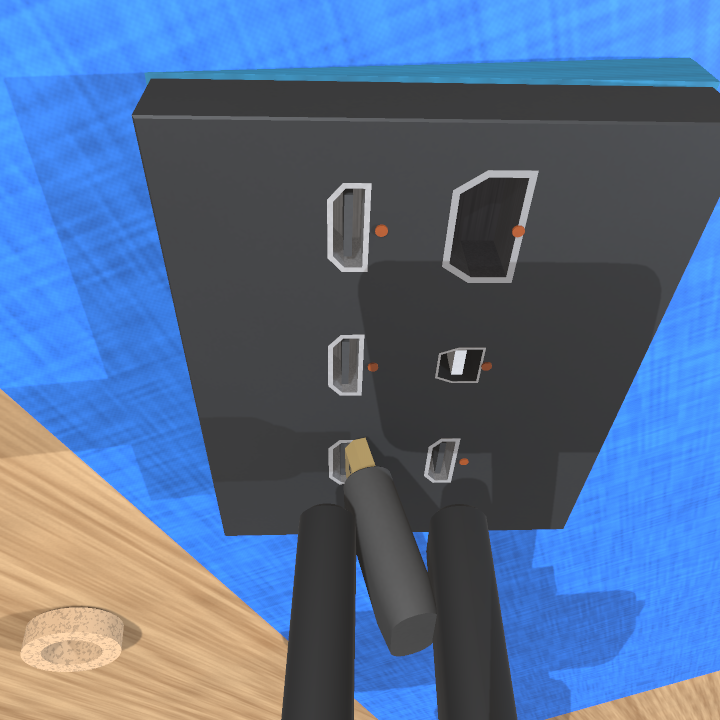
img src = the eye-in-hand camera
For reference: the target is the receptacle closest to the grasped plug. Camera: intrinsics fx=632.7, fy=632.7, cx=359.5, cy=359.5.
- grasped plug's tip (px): (355, 459)
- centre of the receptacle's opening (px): (343, 462)
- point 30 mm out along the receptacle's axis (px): (347, 591)
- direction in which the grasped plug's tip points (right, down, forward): [-0.27, -0.68, 0.69]
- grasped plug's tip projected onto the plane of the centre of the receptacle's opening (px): (354, 452)
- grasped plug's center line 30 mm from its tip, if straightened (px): (360, 591)
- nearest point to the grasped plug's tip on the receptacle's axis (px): (343, 469)
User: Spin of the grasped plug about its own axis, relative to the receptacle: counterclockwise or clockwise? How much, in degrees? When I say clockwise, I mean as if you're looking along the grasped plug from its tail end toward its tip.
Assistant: counterclockwise, 2°
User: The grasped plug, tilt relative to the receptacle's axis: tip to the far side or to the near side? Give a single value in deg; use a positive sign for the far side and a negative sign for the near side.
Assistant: -1
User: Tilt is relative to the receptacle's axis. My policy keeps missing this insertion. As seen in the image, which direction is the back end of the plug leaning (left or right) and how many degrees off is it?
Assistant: Right, 13 degrees
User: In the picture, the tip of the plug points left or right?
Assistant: left
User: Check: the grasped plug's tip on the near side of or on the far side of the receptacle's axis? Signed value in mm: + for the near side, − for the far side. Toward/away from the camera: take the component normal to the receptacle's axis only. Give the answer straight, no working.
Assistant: 3.7
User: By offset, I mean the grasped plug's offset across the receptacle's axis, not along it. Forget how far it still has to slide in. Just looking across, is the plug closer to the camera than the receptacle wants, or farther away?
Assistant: closer
